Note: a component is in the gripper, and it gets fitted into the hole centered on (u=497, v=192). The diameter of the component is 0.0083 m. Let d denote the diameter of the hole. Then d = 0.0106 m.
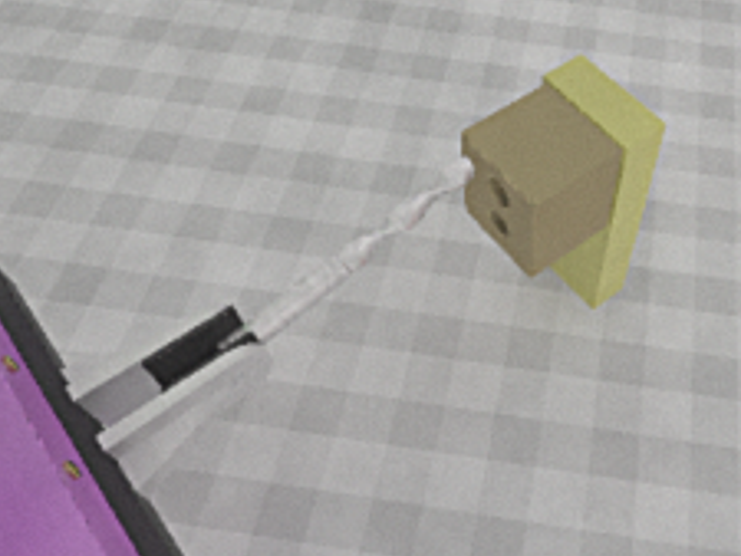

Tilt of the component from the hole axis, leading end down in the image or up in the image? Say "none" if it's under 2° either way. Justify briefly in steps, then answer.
Leading end at (469,165)
50 mm back along its center line: (344,263)
If it were straight, that would be at (333,247)
The difference has a component of 19.5 px down in the image
At about 3.4 px/mm, that's 19.5 / 3.4 = 5.7 mm
Its back end leans asin(5.7 / 50) = 7° that way, so its leading end points up in the image
Answer: up
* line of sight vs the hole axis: 68°
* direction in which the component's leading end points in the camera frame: [0.71, -0.61, 0.35]
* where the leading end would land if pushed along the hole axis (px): (483,157)
